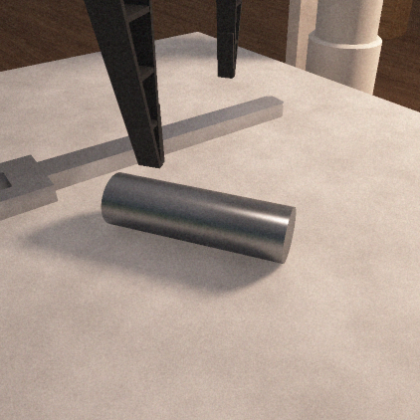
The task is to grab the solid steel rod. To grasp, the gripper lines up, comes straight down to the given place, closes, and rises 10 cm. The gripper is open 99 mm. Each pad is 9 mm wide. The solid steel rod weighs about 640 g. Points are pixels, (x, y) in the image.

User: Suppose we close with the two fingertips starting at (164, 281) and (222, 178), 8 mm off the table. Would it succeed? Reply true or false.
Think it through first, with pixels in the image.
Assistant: Way in: clear.
The fingers overlap it by 24 mm from their tips.
Width at the pads: 31 mm
Once gripped, the pads press on it head-on.
Weight: about 640 g
Center of mass: (198, 215), 2 mm horizontally from the middle of where it's gripped
The pads can hold that.
Answer: true
